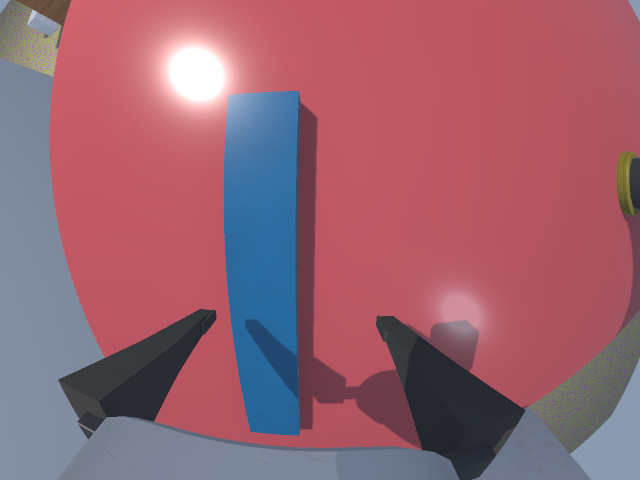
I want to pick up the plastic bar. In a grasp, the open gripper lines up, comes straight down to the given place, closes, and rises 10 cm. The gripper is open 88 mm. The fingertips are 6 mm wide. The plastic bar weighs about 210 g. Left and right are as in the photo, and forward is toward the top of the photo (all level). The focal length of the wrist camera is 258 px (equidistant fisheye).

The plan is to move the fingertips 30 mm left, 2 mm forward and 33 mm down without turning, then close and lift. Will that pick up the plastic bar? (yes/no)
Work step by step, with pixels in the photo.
Open fingertips: [193, 288] and [319, 295]
Their height above the table: 15 mm
Way in: clear.
The fingers overlap it by 4 mm from their tips.
Width at the pads: 44 mm
Once gripped, the pads press on it head-on.
Weight: about 210 g
Center of mass: [264, 298], 6 mm horizontally from the middle of where it's gripped
The pads can hold that.
Answer: yes
